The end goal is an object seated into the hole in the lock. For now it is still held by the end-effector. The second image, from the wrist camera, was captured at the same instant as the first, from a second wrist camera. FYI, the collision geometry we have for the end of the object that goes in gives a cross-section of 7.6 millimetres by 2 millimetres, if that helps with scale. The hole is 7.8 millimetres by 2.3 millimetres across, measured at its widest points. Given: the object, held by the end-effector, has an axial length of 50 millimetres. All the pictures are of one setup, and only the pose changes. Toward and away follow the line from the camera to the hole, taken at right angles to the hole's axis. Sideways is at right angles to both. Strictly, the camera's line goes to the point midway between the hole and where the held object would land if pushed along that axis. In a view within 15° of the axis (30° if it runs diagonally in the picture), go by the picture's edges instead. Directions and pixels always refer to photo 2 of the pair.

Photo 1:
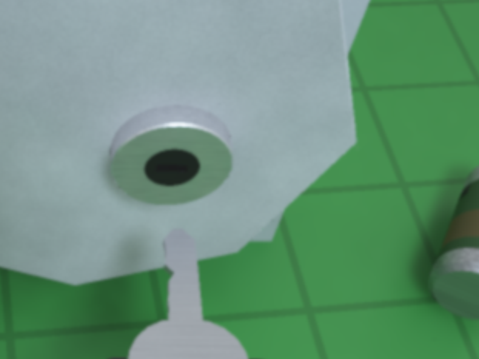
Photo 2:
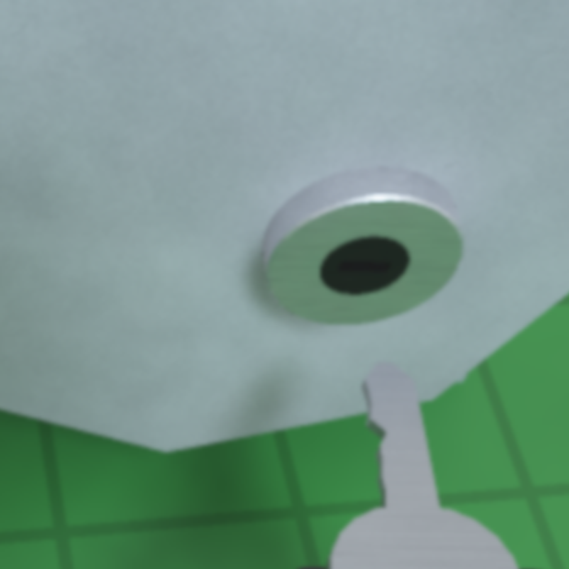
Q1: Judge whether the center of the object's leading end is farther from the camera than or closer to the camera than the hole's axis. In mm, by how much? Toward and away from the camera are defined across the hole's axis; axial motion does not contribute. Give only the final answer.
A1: 0.0 mm
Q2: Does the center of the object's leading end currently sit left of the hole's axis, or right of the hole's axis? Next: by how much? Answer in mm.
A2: 0.0 mm
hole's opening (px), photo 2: (364, 266)

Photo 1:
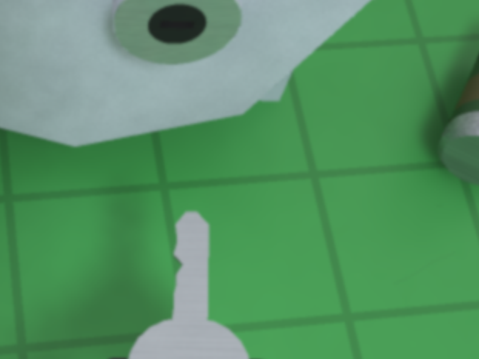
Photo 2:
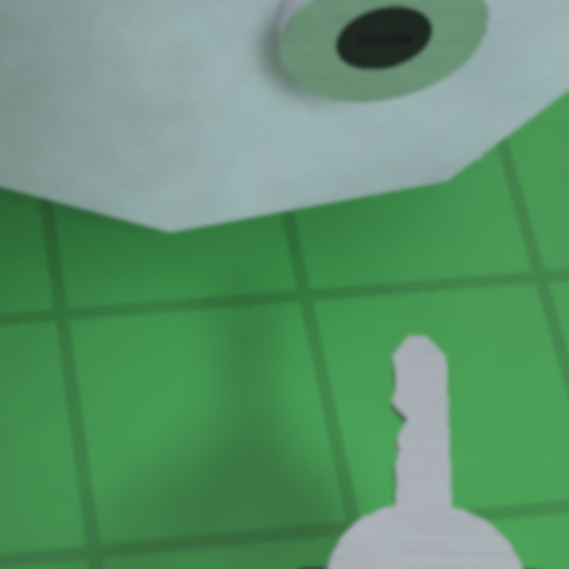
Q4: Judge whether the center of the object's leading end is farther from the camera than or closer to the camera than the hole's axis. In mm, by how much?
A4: 8.5 mm farther
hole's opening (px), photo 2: (383, 39)

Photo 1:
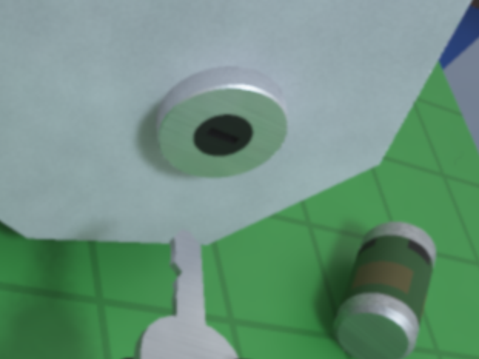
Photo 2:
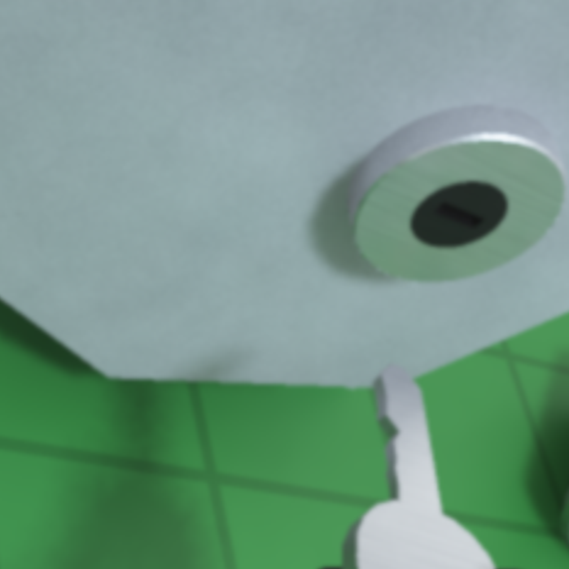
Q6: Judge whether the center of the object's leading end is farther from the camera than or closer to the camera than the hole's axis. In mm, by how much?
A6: 9.9 mm farther
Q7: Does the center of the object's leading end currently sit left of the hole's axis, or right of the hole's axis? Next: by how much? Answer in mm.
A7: 13.5 mm left
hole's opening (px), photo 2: (458, 215)

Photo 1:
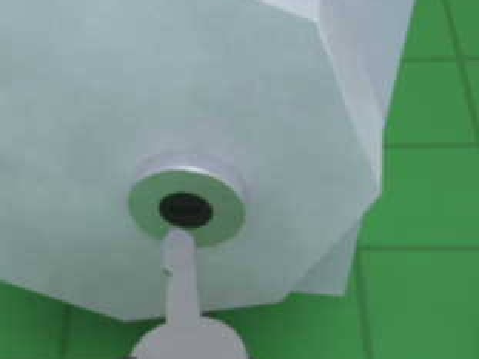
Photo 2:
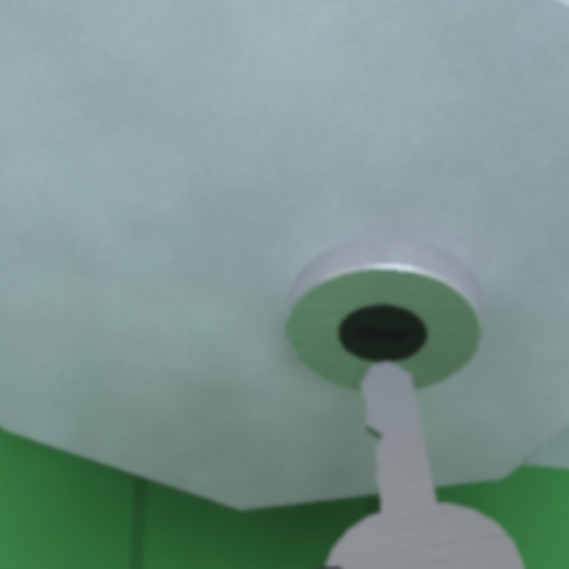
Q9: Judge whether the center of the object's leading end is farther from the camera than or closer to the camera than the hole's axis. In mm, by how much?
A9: 7.8 mm closer
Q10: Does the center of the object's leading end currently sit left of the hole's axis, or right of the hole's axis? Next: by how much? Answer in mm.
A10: 0.3 mm right
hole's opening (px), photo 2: (382, 334)

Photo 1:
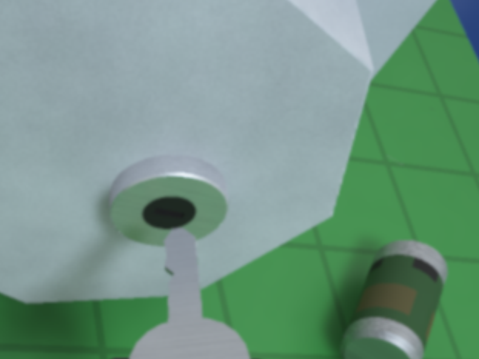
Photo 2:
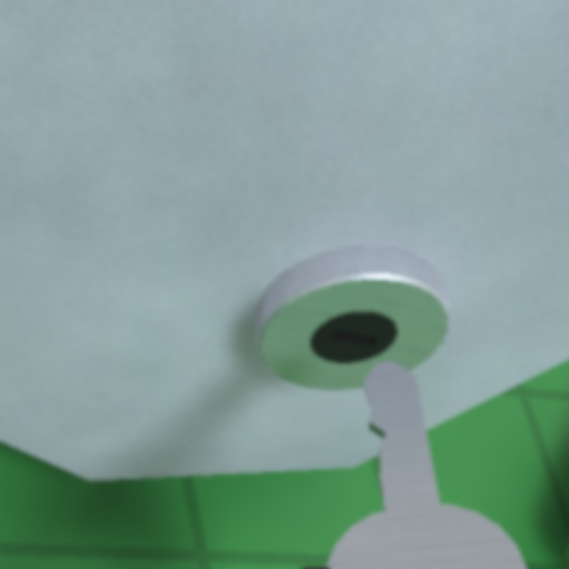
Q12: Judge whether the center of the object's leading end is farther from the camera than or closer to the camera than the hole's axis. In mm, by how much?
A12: 10.2 mm closer
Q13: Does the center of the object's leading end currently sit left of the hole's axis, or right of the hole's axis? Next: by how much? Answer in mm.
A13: 3.8 mm right
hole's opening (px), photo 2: (353, 337)
